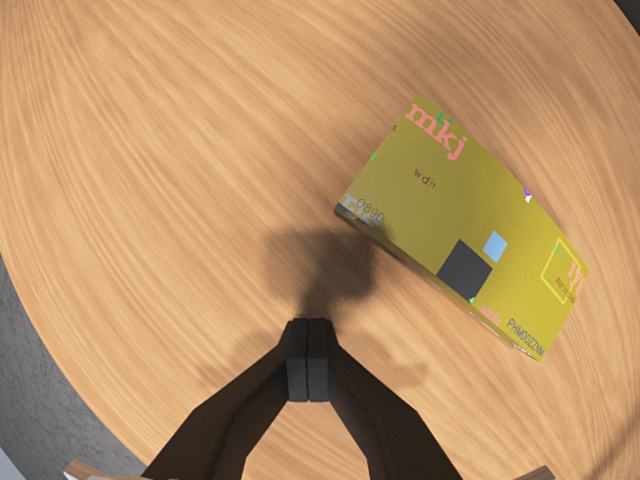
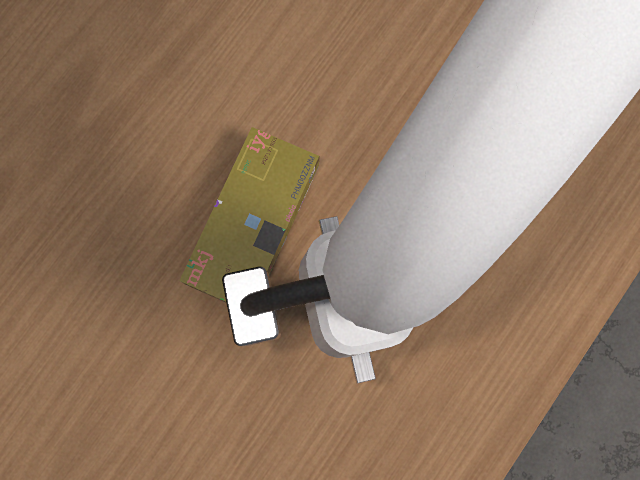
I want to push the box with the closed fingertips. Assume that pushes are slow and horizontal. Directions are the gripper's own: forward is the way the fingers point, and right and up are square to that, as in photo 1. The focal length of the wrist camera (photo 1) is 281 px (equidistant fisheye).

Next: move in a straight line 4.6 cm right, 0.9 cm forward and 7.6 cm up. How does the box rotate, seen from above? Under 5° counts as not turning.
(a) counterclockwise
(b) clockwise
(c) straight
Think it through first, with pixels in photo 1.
The push goes from [309, 337] to [406, 172].
In photo 1, it goes mostly up.
The center of mass is at [482, 242]. Projected to the push's height, it's at [475, 241].
The push's line passes left of the center of mass.
Pushing up, left of the center of mass, turns it clockwise.
Answer: b

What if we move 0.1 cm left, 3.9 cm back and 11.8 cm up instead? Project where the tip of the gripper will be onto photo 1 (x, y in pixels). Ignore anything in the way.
[297, 28]
